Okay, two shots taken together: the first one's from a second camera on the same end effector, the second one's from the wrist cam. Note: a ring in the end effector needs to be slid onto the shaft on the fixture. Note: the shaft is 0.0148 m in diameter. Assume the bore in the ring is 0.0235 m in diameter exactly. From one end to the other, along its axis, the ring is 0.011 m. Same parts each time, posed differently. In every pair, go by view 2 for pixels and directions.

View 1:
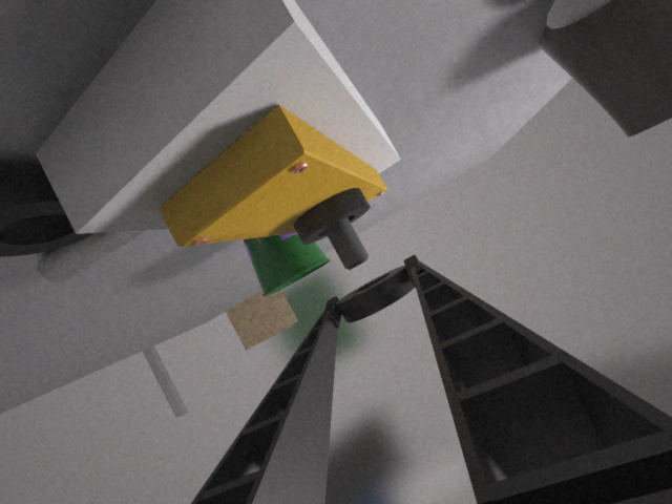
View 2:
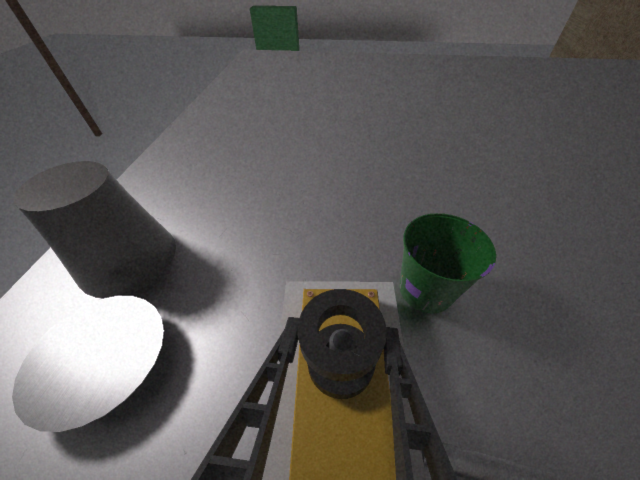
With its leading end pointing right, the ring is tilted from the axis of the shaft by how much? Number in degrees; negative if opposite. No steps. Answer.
0
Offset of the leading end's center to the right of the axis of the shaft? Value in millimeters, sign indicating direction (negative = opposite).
-1
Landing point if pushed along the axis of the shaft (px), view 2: (340, 345)

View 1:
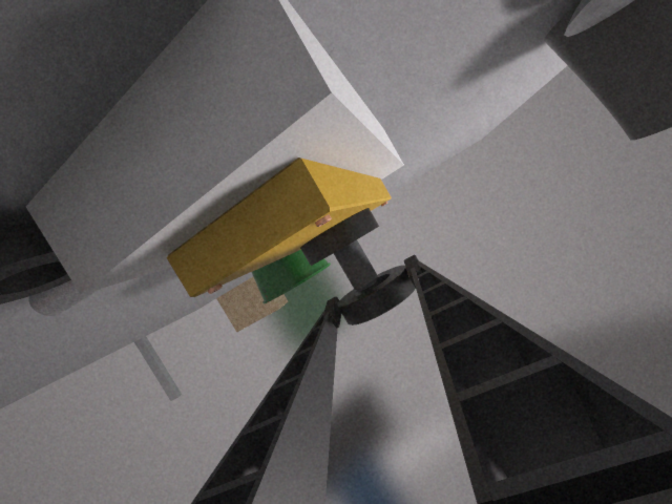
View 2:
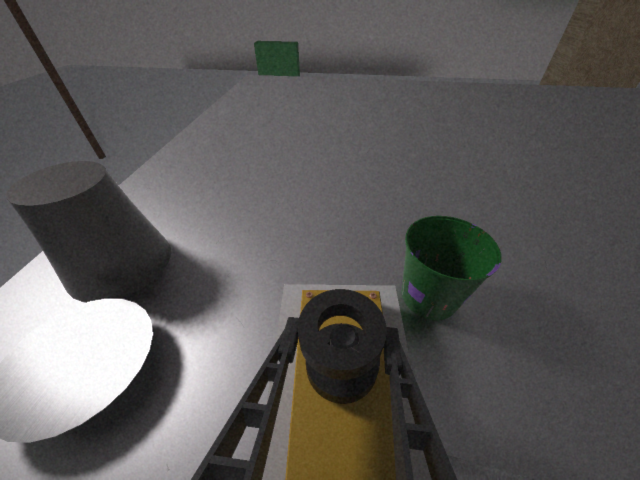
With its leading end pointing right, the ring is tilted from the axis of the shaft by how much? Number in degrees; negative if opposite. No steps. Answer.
0
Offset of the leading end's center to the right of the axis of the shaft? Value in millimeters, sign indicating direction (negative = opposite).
-2
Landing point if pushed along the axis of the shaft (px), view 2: (341, 336)

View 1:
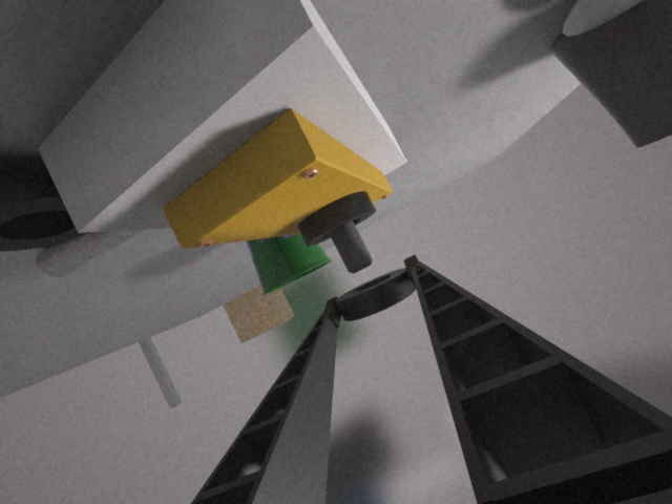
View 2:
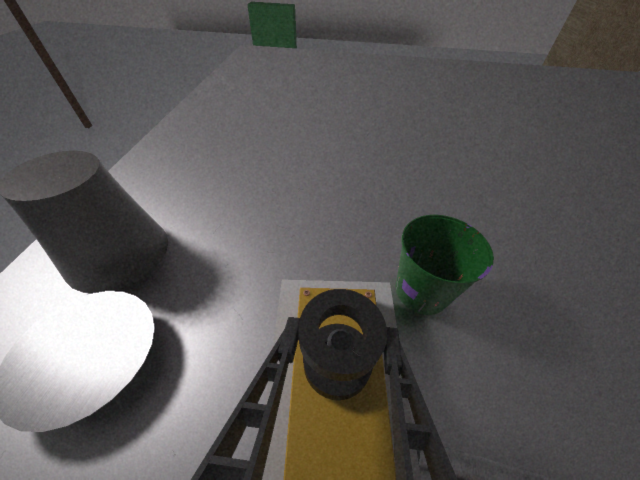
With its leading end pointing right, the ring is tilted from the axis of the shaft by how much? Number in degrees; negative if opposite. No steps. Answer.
-2
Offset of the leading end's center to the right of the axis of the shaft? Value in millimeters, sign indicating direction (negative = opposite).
-1
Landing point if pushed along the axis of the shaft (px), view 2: (339, 343)

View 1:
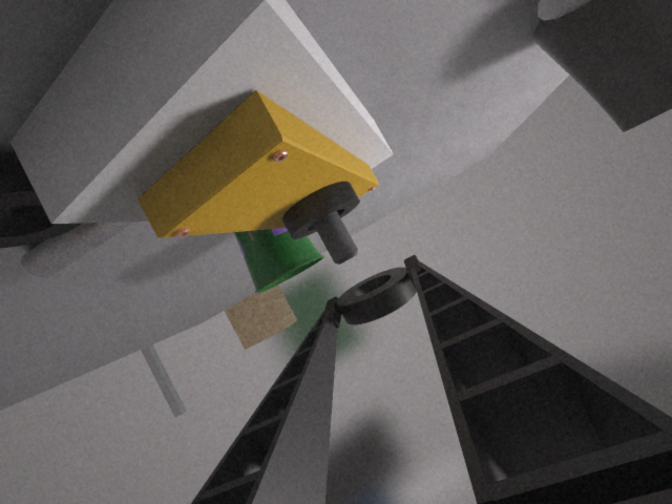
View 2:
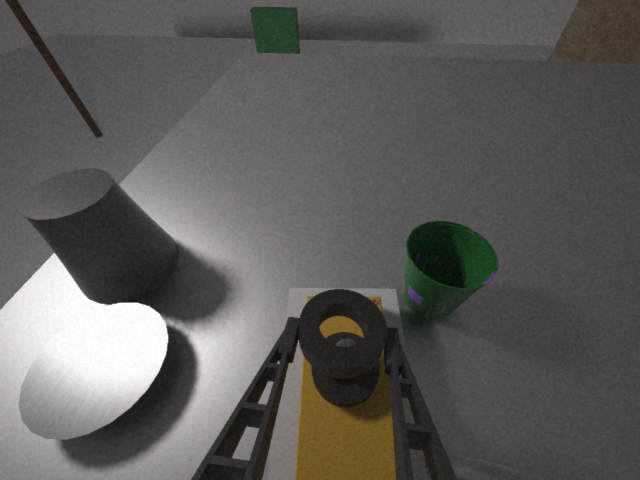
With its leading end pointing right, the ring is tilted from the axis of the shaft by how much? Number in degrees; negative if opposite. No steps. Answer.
-4
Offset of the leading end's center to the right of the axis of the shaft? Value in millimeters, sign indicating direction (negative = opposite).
-4
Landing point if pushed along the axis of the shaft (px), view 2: (339, 349)
